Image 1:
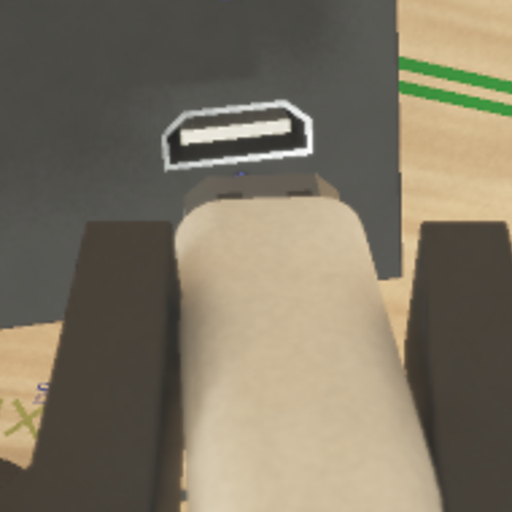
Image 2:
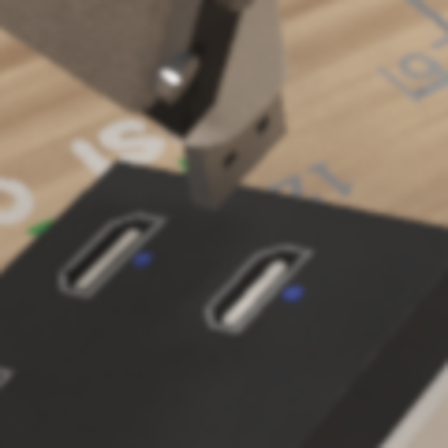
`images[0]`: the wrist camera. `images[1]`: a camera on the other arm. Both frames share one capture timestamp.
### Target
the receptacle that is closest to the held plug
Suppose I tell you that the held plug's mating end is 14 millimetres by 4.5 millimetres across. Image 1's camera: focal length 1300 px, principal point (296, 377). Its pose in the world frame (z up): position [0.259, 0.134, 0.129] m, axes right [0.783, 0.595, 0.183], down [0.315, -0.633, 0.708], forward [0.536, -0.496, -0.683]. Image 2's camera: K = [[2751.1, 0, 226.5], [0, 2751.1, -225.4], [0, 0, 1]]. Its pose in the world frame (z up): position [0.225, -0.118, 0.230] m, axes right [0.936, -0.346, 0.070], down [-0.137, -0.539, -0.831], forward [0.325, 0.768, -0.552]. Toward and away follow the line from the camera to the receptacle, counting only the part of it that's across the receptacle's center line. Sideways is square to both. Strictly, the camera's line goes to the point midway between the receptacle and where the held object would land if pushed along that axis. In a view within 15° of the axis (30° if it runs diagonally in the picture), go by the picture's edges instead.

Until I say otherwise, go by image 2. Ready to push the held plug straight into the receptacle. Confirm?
Not yet. Tilt the held plug's tail end 2 degrees left and 8 degrees away from the camera, pivoting on its tip. Roll it 3 degrees counterclockwise, as seen from its tail end. Shift the held plug 0.6 mm left. Then slide it straight in.
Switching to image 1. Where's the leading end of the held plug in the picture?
(261, 195)
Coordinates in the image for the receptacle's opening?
(237, 134)
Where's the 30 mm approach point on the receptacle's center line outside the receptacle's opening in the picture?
(286, 249)
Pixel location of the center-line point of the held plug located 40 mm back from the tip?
(307, 476)
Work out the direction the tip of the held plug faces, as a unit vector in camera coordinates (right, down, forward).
[-0.10, -0.58, 0.81]
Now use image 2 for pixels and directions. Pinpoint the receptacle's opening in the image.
(253, 286)
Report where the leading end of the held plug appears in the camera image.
(233, 167)
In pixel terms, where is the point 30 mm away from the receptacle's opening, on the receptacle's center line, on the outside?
(202, 50)
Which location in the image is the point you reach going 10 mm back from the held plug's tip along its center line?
(222, 93)
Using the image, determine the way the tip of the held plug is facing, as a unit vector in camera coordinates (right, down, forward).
[0.12, 0.84, 0.53]
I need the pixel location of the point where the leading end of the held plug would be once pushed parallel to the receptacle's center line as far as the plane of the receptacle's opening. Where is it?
(259, 287)
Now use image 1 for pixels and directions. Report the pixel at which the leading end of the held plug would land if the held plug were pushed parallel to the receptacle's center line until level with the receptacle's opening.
(238, 141)
